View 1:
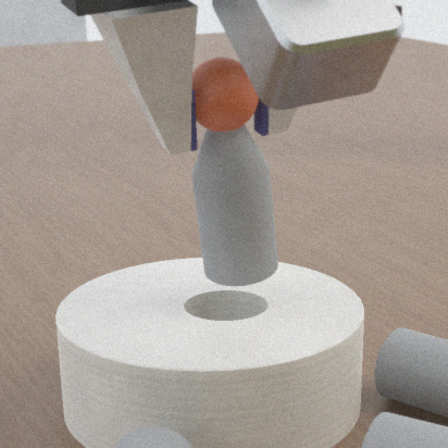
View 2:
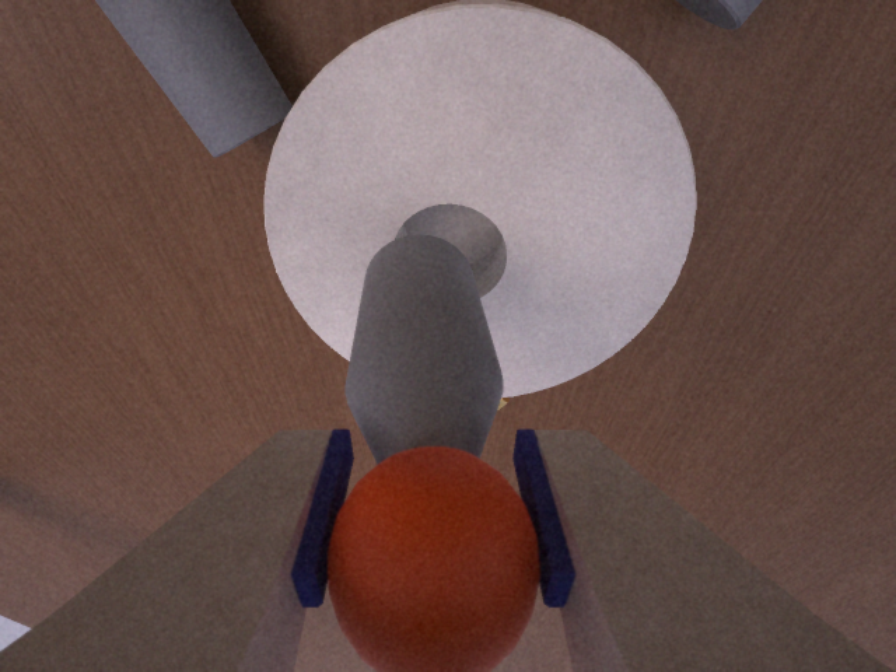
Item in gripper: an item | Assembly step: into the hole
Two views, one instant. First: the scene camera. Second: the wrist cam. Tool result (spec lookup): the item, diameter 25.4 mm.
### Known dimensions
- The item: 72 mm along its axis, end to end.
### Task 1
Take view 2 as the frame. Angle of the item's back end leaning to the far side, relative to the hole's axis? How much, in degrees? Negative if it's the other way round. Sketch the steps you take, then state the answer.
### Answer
Leading end at (419, 285)
50 mm back along its center line: (429, 467)
If it were straight, that would be at (377, 485)
The difference has a component of 20.9 px to the near side
At about 3.78 px/mm, that's 20.9 / 3.78 = 5.5 mm
Its back end leans asin(5.5 / 50) = 6° that way, so its leading end points to the far side
Answer: -6
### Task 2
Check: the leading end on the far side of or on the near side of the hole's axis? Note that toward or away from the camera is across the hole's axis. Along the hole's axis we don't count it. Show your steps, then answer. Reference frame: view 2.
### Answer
View 2: leading end at (419, 285), hole at (449, 259)
View 1: leading end at (241, 269), hole at (226, 305)
Let g be the gap along the axis, d the offset away from view 2's camera, and s the offset to the right in view 2
s ≈ -6.1 mm
In view 2 it looks 6.8 mm out along the axis: 0.51 g + 0.86 d + 0.05 s = 6.8
In view 1 it looks 12.2 mm out along the axis: 0.93 g + 0.35 d - 0.1 s = 12.2
Solving: g = 12.0 mm, d = 1.1 mm
Answer: Far side
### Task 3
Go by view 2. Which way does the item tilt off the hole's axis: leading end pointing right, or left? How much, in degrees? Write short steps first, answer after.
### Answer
Leading end at (419, 285)
50 mm back along its center line: (429, 467)
If it were straight, that would be at (377, 485)
The difference has a component of 47.3 px right
At about 7.32 px/mm, that's 47.3 / 7.32 = 6.5 mm
Its back end leans asin(6.5 / 50) = 7° that way, so its leading end points left
Answer: Left, 7 degrees
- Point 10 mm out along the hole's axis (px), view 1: (225, 277)
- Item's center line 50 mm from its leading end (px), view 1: (225, 129)
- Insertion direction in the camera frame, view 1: [0.01, 0.92, 0.38]
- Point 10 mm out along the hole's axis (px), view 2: (446, 280)
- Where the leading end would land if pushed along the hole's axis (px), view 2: (424, 259)
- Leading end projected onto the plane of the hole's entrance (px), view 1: (241, 301)
